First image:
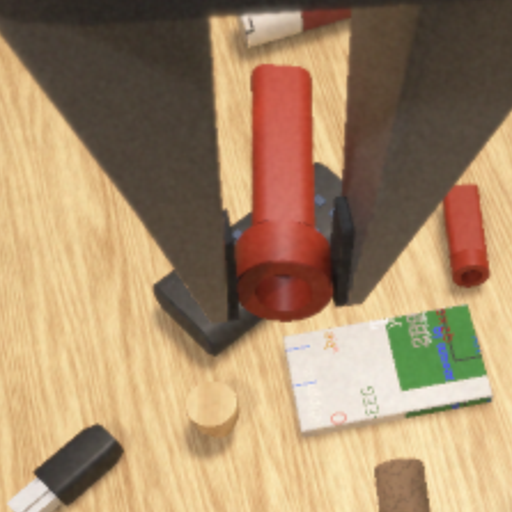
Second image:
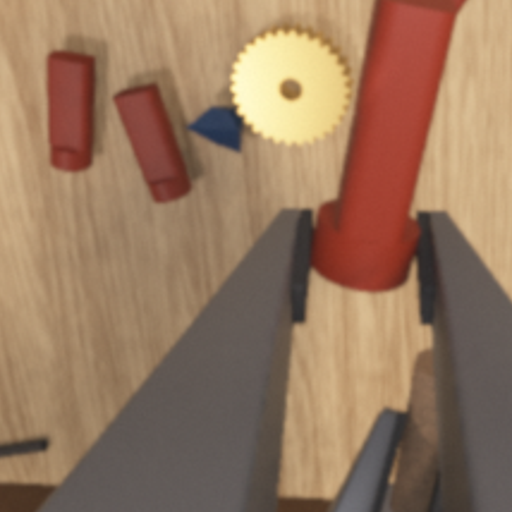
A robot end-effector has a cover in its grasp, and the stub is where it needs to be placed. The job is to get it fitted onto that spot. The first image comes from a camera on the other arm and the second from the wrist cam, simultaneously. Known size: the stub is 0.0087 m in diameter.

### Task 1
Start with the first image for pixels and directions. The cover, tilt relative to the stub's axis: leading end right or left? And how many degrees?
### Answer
Left, 4°
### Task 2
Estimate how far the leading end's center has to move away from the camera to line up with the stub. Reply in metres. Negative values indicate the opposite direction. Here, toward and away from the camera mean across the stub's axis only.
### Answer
0.0147
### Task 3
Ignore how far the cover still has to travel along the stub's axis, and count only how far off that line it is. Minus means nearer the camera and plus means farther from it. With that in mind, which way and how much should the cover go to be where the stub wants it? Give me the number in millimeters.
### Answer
+14.7 mm
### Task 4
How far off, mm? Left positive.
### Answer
15.8 mm
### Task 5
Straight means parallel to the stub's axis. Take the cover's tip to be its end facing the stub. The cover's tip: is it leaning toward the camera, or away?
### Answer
toward
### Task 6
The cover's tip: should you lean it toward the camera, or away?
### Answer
away
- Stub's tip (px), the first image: [398, 467]
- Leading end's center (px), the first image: [283, 293]
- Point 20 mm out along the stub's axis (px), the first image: [384, 363]
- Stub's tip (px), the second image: [438, 362]
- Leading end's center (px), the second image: [358, 267]
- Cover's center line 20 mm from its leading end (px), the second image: [383, 149]
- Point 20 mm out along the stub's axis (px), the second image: [455, 272]
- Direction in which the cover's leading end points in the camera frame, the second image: [-0.20, 0.89, 0.40]
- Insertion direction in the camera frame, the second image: [-0.13, 0.85, 0.51]
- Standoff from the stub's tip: 0.0274 m
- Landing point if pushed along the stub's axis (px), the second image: [341, 400]
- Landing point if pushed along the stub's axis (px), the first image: [299, 446]
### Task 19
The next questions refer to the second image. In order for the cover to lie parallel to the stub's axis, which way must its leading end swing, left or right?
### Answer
Right
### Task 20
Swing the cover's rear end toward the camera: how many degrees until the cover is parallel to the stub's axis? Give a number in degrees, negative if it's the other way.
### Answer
7
